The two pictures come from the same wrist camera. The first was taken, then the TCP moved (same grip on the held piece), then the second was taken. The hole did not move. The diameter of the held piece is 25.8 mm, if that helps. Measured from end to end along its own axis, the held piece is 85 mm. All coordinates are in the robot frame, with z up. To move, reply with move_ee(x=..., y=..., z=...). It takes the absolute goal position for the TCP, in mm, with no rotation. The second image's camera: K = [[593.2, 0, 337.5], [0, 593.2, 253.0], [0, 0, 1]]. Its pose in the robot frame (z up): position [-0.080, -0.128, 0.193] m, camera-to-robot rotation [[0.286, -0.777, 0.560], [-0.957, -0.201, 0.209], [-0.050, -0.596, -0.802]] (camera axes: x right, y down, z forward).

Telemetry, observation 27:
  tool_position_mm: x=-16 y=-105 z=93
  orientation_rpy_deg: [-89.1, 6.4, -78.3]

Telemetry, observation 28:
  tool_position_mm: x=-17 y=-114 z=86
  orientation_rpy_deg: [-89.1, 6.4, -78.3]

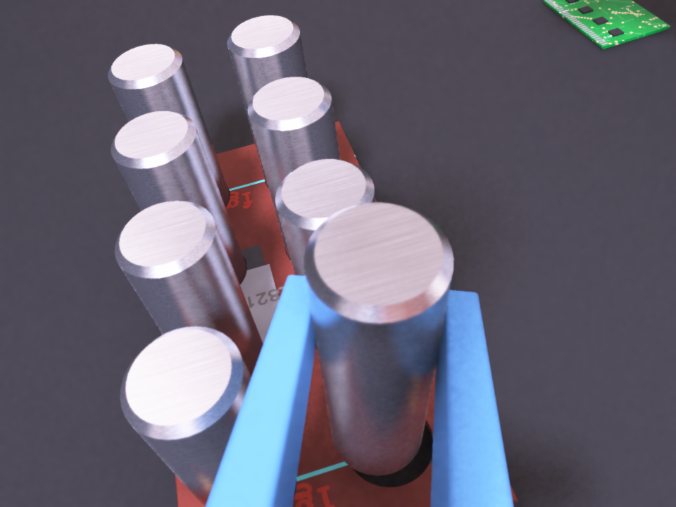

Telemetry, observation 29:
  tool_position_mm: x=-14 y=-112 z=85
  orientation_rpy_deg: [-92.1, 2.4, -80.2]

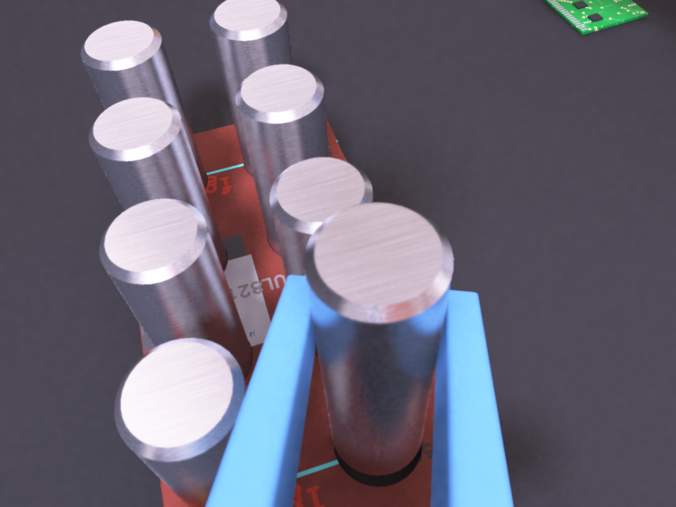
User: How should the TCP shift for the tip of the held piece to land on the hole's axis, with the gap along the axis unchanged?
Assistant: move_ee(x=-14, y=-112, z=85)

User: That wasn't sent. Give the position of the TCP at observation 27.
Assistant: x=-16 y=-105 z=93
